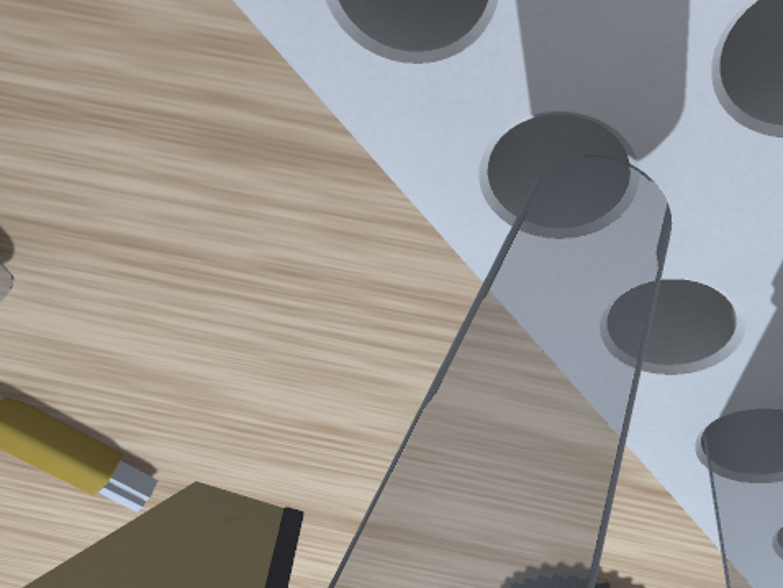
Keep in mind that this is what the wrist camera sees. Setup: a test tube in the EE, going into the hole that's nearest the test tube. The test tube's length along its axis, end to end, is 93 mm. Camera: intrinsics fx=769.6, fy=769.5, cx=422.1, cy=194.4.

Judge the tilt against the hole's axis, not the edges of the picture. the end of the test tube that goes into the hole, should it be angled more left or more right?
left
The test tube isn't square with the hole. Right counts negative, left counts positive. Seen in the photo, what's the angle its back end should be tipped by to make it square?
-12°
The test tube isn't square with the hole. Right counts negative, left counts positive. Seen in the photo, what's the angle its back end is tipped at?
12°
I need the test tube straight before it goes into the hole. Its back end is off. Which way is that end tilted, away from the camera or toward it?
Toward the camera.
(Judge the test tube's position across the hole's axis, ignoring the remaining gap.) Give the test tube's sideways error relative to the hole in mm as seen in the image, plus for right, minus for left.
+5.2 mm
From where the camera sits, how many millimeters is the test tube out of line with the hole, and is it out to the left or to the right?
5.2 mm, to the right
